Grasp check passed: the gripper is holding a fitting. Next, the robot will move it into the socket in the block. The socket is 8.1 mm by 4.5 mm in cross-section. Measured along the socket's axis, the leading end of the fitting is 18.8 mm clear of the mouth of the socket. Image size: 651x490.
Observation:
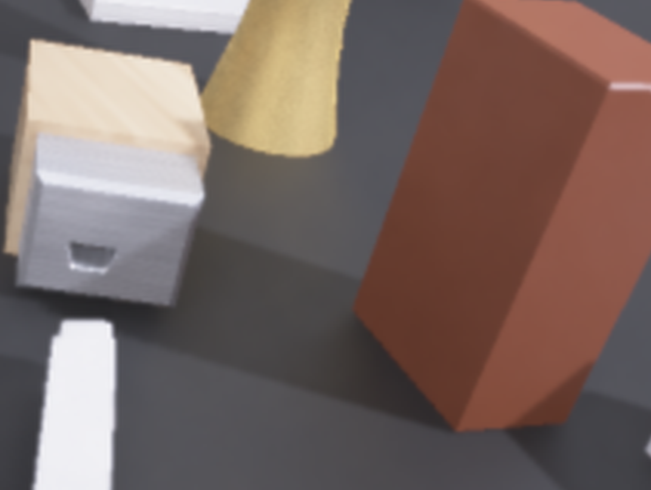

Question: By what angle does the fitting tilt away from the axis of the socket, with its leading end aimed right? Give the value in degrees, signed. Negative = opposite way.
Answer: 4
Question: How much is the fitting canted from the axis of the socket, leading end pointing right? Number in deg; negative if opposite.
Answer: 4
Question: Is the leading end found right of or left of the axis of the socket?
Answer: Left
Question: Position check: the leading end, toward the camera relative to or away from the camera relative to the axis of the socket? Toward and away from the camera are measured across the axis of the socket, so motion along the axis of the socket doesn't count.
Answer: Away
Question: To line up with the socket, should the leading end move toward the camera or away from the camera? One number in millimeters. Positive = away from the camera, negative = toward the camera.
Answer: -2.1
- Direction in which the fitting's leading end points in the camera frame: [0.07, -0.49, 0.87]
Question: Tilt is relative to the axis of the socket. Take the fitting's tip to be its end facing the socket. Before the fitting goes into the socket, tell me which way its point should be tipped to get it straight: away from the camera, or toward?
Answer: Toward
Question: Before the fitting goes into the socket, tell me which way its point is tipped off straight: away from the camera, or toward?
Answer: Away
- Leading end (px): (86, 332)
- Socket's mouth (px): (90, 257)
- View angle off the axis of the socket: 31°
